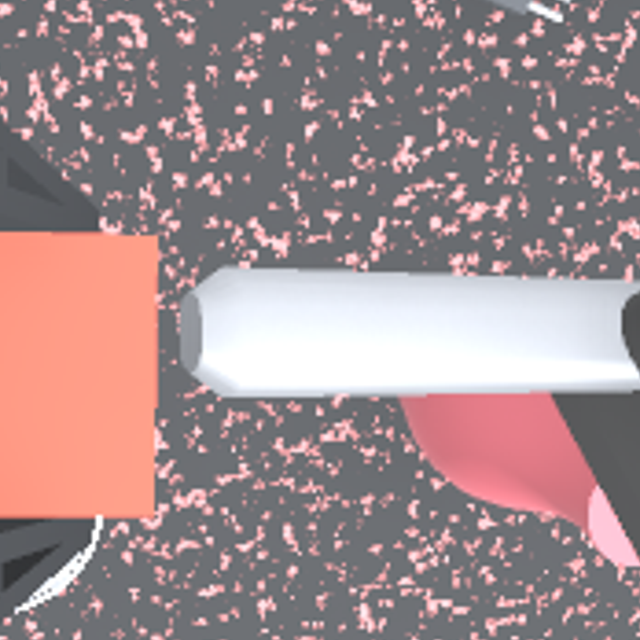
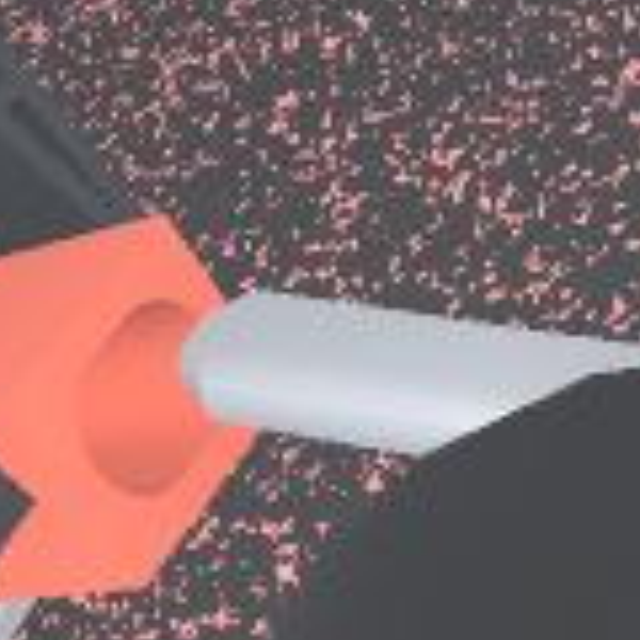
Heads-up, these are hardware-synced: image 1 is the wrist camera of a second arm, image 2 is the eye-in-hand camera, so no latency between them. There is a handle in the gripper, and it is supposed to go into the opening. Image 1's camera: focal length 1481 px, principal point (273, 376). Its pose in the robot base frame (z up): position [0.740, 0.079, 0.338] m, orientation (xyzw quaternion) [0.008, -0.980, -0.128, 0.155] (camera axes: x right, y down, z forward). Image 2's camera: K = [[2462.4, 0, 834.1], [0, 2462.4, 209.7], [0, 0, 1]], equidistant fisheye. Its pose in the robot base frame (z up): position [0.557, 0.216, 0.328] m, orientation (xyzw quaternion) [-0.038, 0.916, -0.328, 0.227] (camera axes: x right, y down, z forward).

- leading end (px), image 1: (190, 332)
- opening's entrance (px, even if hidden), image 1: (146, 376)
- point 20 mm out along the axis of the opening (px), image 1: (339, 378)
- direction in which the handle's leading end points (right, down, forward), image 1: [-0.86, 0.01, -0.51]
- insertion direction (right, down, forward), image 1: [-0.99, -0.01, -0.16]
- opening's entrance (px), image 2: (153, 397)
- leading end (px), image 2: (203, 348)
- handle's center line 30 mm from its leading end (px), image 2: (499, 396)
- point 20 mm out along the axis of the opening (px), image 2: (306, 368)
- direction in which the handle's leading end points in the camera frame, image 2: [-0.94, -0.11, 0.33]
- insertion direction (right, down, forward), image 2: [-0.82, 0.17, 0.54]
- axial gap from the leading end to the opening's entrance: 4.3 mm
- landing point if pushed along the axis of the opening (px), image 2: (172, 355)
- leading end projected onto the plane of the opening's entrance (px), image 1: (148, 331)
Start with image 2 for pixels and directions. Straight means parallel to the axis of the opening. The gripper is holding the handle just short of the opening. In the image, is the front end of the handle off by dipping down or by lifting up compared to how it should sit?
up
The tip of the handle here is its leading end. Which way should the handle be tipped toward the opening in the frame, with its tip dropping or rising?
dropping
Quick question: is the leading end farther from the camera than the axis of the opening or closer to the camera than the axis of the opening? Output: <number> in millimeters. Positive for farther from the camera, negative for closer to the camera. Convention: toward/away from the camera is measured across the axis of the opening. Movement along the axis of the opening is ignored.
3.2
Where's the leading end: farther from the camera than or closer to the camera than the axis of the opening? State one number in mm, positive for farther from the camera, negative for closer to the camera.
3.2
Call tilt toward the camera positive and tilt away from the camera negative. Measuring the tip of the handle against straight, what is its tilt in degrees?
+12.8°
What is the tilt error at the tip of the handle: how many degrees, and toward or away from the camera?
12.8° toward the camera
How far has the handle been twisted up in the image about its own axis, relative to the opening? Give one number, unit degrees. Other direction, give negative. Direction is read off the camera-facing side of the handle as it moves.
0.4
